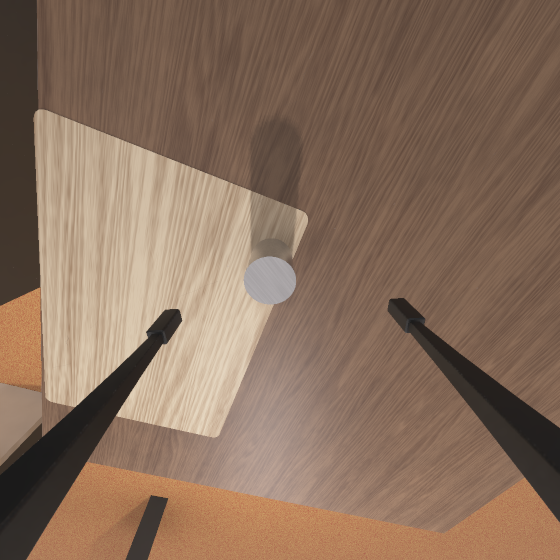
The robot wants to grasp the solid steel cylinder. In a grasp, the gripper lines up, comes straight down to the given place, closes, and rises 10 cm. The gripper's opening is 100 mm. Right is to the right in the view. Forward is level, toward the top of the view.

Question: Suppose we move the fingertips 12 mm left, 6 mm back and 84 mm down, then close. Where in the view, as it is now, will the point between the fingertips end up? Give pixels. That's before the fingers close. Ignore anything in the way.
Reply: [267, 262]

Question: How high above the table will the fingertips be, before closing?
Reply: 32 mm

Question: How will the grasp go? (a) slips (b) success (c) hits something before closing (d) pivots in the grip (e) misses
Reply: b
